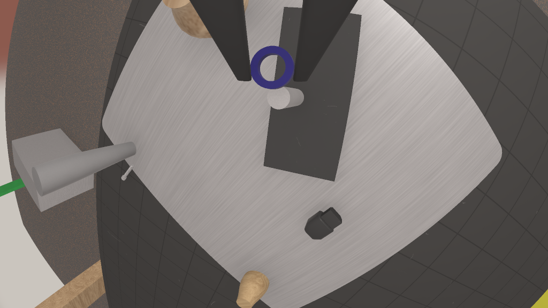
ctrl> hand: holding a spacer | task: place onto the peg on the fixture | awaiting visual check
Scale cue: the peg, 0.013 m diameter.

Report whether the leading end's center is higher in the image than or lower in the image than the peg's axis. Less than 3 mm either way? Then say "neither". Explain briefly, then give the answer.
Leading end at (273, 68), peg at (278, 97)
Gap along the axis ≈ 1.7 mm
Pushed straight on, it lands at (274, 68)
Its miss has a component of 27.7 px up in the image
Scale that way ≈ 1.81 px/mm
Offset = 27.7 / 1.81 = 15.3 mm
So: higher
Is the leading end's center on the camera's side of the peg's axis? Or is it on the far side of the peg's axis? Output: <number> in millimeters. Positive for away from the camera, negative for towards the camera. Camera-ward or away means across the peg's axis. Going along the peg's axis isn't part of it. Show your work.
Leading end at (273, 68), peg at (278, 97)
Gap along the axis ≈ 1.7 mm
Pushed straight on, it lands at (274, 68)
Its miss has a component of 9.7 px away from the camera
Scale that way ≈ 1.78 px/mm
Offset = 9.7 / 1.78 = 5.4 mm
So: 5.4
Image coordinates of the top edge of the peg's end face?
(280, 86)
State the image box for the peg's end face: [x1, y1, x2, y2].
[267, 85, 290, 109]
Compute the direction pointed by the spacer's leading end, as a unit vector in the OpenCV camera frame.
[0.25, -0.23, 0.94]
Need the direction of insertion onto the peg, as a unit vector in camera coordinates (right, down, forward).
[0.29, -0.26, 0.92]
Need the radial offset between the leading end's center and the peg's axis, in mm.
16.2
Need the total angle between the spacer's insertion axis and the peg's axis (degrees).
3
